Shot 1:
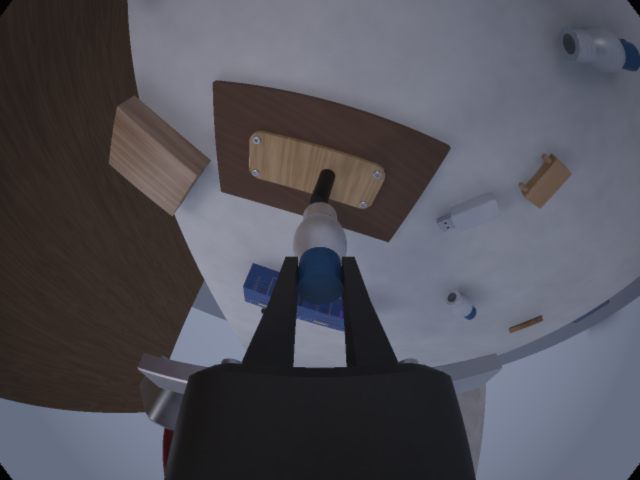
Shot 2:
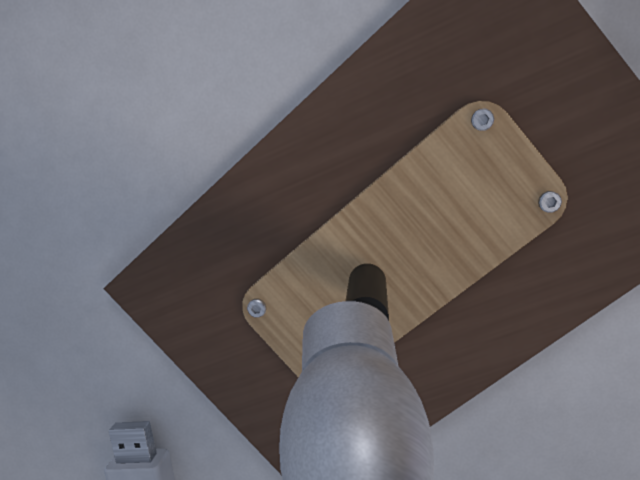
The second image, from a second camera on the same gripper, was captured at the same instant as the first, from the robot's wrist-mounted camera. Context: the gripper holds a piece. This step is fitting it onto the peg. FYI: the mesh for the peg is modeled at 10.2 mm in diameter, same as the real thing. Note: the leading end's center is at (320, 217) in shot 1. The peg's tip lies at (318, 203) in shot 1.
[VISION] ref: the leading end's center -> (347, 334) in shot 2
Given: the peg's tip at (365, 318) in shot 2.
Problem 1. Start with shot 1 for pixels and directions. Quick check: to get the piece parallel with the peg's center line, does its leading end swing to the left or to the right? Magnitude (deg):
8° right

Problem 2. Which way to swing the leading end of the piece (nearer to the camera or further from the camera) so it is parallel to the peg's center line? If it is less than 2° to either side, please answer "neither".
Nearer

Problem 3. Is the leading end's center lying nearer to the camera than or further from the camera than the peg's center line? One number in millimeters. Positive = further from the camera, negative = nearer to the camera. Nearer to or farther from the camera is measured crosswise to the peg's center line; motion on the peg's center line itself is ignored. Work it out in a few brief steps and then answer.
Shot 1: leading end at (320, 217), peg at (318, 203)
Shot 2: leading end at (347, 334), peg at (365, 318)
Let g be the gap along the axis, d the offset away from shot 1's camera, and s the offset to the right in shot 1
s ≈ 3.2 mm
In shot 1 it looks 7.0 mm out along the axis: 0.7 g + 0.71 d - 0.01 s = 7.0
In shot 2 it looks 3.5 mm out along the axis: 0.37 g - 0.69 d + 0.62 s = 3.5
Solving: g = 8.0 mm, d = 2.1 mm
So: 2.1

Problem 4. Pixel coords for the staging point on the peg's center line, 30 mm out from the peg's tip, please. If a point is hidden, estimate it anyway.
(304, 244)

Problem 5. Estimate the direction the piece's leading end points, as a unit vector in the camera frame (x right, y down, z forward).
[0.00, -0.57, 0.82]

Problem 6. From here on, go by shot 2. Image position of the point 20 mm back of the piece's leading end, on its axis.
(353, 415)

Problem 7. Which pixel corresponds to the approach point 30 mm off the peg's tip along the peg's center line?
(363, 388)

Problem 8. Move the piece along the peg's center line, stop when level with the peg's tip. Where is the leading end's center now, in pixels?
(349, 320)

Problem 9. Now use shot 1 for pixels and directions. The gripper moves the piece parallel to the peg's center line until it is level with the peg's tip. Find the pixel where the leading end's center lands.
(323, 207)
